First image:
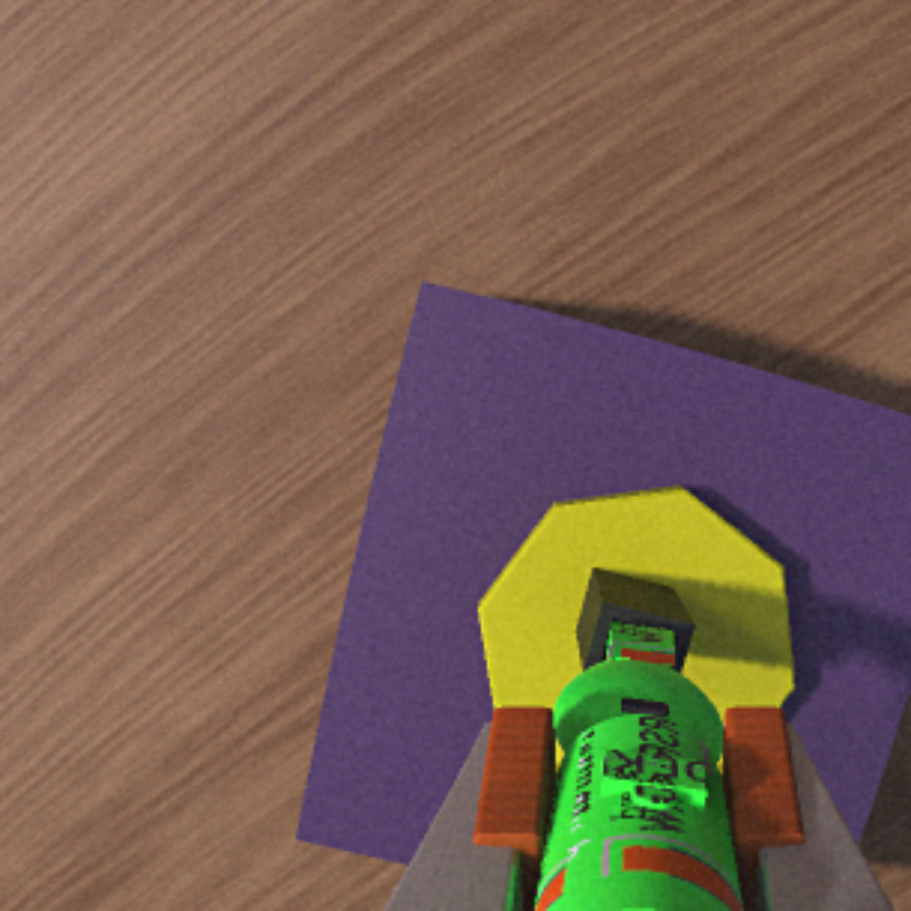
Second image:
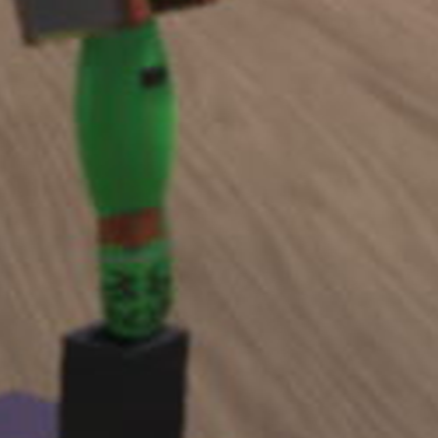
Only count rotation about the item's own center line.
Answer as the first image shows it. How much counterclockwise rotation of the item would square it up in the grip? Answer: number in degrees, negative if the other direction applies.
9
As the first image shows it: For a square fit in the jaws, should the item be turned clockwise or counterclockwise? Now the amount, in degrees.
9° counterclockwise
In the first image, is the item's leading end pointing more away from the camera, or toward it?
Away
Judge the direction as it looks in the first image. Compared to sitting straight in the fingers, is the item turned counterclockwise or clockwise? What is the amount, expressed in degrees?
9° clockwise
